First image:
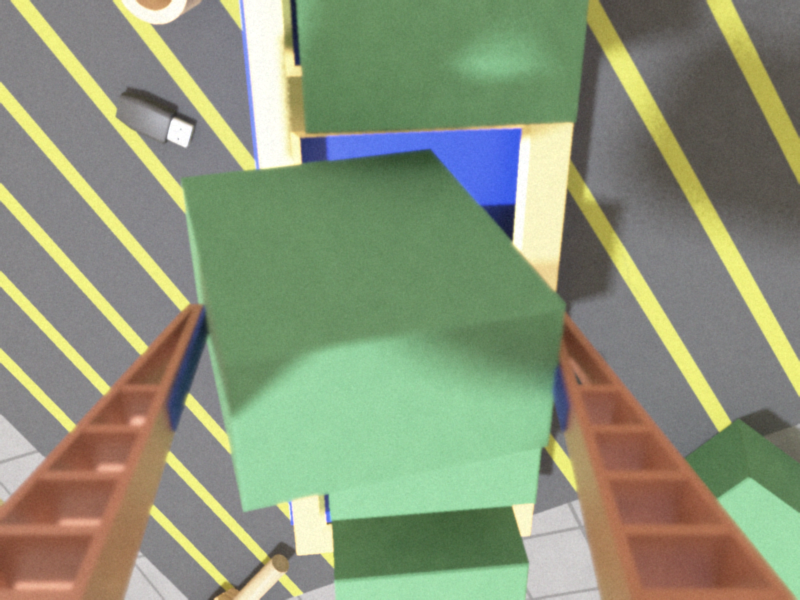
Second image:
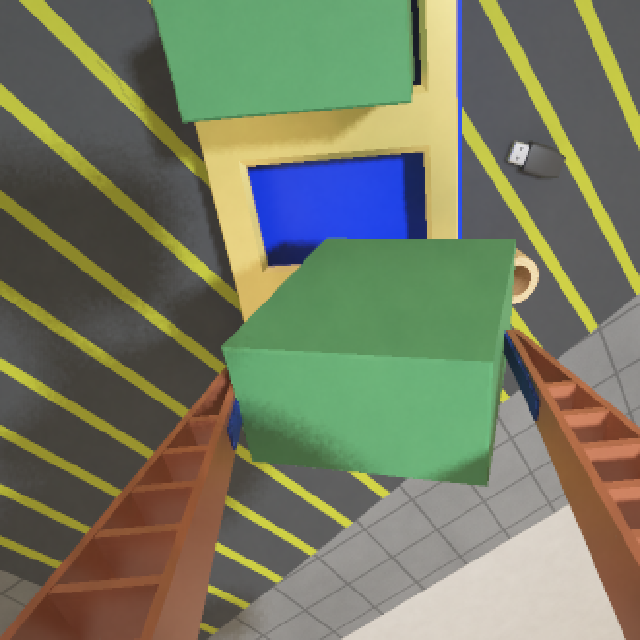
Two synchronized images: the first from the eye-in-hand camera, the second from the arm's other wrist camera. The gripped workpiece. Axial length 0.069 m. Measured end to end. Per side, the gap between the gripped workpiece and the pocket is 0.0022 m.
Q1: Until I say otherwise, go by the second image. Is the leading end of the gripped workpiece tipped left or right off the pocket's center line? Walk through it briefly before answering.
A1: Leading end at (419, 288)
50 mm back along its center line: (378, 373)
If it were straight, that would be at (420, 375)
The difference has a component of 40.5 px left
At about 4.29 px/mm, that's 40.5 / 4.29 = 9.4 mm
Its tail end leans asin(9.4 / 50) = 11° that way, so its leading end points right
=> Right

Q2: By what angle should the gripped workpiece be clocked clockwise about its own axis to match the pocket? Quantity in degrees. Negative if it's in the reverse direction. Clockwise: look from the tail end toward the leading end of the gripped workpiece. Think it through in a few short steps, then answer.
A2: Across its leading end, its midline runs from (335, 286) to (511, 290)
Matched to the pocket, that would run from (335, 286) to (511, 290)
So it's rolled about 0°
=> 0

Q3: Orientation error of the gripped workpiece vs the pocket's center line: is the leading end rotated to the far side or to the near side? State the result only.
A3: Near side

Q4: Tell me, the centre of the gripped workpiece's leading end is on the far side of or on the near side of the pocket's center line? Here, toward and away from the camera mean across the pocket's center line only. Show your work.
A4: The second image: leading end at (419, 288), pocket at (340, 214)
The first image: leading end at (313, 223), pocket at (412, 194)
Let g be the gap along the axis, d the offset away from the second image's camera, and s the offset to the right in the second image
s ≈ 29.3 mm
In the second image it looks 10.1 mm out along the axis: 0.3 g + 0.93 d - 0.22 s = 10.1
In the first image it looks 0.3 mm out along the axis: 0.43 g - 0.79 d - 0.43 s = 0.3
Solving: g = 39.4 mm, d = 5.1 mm
=> Far side

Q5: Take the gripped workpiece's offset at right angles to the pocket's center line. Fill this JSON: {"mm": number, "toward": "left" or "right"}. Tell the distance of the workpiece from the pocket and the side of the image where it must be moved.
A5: {"mm": 29.3, "toward": "left"}
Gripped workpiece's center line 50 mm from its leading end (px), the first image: (372, 346)
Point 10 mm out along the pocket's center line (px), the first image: (416, 210)
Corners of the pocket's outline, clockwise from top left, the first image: (299, 139), (523, 129), (514, 245), (307, 256)
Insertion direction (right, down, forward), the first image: [-0.11, -0.53, 0.84]
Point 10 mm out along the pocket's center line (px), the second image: (336, 223)
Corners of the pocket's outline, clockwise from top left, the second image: (245, 166), (423, 152), (427, 257), (266, 267)
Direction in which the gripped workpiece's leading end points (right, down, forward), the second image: [0.24, -0.59, 0.77]
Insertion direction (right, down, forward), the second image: [0.05, -0.61, 0.79]
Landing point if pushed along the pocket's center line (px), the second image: (419, 243)
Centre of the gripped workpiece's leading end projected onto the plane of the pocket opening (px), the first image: (309, 157)

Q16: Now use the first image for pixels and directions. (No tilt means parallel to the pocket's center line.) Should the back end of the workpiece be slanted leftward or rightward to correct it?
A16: It should be slanted leftward.

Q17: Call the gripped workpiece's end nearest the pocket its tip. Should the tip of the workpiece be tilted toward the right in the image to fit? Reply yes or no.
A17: yes
